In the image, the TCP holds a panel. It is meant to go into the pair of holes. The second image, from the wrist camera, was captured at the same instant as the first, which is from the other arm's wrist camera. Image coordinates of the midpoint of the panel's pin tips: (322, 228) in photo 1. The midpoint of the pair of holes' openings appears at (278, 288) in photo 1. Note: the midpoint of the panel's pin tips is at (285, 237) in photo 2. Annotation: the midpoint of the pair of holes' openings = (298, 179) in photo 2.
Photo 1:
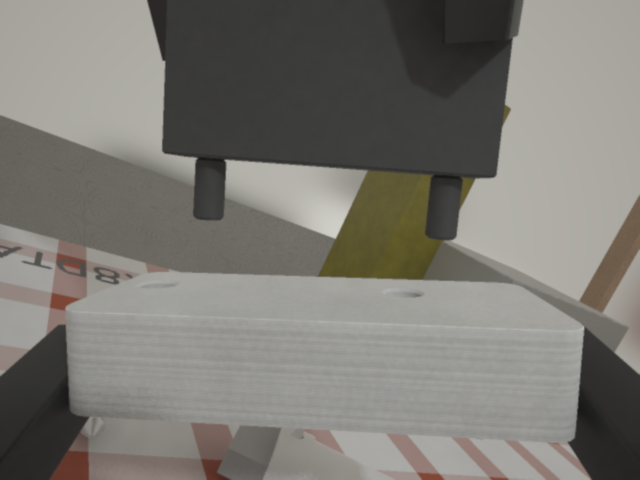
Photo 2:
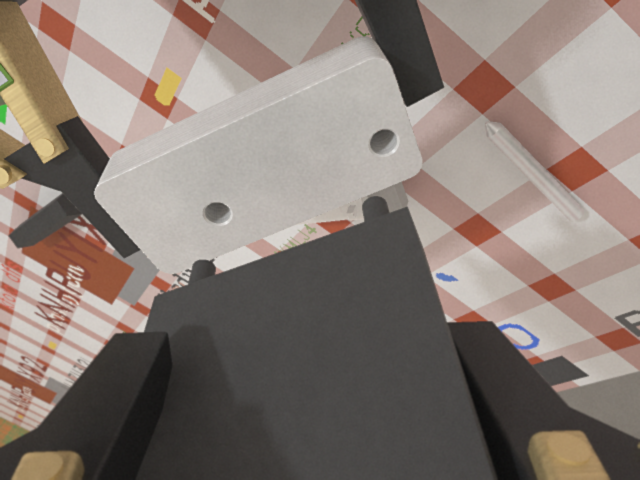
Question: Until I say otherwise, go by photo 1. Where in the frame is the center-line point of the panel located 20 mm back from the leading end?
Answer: (330, 123)
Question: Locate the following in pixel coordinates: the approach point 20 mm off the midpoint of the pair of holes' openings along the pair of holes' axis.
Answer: (279, 178)
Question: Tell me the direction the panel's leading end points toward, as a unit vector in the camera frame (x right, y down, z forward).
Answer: [-0.08, 0.99, 0.12]
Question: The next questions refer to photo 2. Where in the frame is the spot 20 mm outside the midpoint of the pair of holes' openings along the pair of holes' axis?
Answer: (303, 228)
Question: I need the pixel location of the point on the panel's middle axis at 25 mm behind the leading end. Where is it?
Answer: (284, 315)
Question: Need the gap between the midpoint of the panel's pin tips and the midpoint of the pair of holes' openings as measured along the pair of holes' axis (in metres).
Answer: 0.0104 m
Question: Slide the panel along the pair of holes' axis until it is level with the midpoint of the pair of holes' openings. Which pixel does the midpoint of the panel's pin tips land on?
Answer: (284, 212)
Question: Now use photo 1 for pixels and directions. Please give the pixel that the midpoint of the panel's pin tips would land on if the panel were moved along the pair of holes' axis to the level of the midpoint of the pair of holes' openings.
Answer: (321, 281)
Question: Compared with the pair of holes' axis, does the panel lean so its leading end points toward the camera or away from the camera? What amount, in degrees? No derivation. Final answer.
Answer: 0°
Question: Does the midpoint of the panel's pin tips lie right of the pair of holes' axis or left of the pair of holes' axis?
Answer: Right
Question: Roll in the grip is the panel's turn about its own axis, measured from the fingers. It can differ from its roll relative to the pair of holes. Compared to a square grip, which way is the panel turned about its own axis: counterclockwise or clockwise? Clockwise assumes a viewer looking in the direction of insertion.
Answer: Counterclockwise
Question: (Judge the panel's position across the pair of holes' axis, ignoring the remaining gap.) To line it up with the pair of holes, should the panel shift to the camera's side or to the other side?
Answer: the camera's side
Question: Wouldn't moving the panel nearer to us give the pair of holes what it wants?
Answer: Yes
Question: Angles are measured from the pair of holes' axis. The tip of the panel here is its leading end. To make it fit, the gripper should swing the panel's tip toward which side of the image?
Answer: Right
